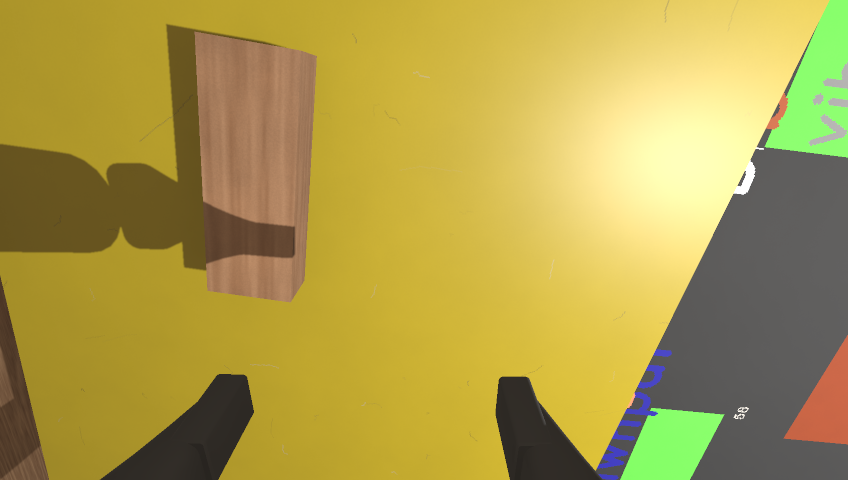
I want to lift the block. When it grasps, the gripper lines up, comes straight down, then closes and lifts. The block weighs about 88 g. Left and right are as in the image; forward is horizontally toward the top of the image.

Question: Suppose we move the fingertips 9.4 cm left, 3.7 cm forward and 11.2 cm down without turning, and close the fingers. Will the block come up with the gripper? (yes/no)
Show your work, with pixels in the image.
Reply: Open fingertips: [152, 181] and [286, 183]
Their height above the table: 0.9 cm
Way in: a finger hits the block at [290, 177].
Answer: no

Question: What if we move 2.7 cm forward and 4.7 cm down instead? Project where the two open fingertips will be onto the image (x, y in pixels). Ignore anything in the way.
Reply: [292, 246] and [479, 248]

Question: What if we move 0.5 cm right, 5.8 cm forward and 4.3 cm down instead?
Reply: [291, 165] and [500, 167]
